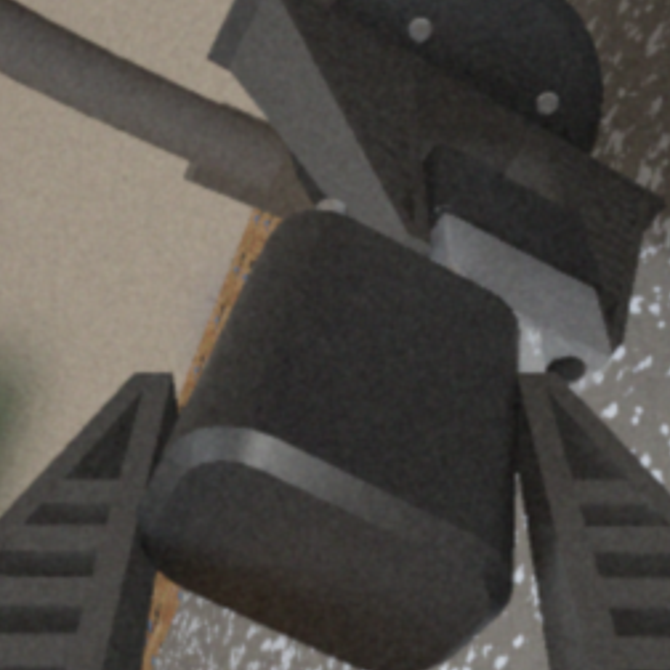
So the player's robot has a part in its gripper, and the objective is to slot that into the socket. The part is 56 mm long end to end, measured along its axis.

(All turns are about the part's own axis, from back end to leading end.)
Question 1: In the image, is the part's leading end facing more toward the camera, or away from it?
away
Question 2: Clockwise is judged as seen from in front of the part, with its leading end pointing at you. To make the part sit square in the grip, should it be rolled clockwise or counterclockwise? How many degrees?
clockwise, 27°
